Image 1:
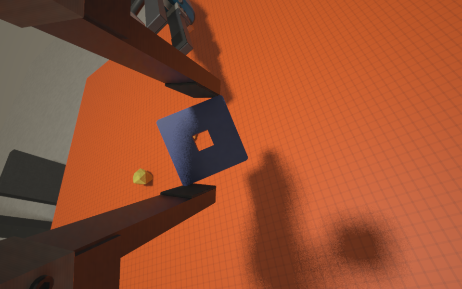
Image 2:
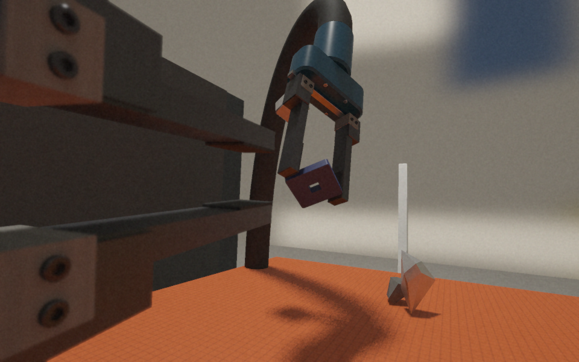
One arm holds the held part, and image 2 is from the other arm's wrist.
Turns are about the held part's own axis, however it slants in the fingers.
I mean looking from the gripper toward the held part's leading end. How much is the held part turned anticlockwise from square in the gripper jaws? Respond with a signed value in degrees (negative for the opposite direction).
25
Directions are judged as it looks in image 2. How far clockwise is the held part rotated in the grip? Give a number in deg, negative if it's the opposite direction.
25
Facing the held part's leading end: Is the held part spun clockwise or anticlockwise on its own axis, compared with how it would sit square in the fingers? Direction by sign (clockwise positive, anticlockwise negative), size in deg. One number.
25
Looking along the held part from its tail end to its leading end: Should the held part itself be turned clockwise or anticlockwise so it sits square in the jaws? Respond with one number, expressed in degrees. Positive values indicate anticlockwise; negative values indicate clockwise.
-25
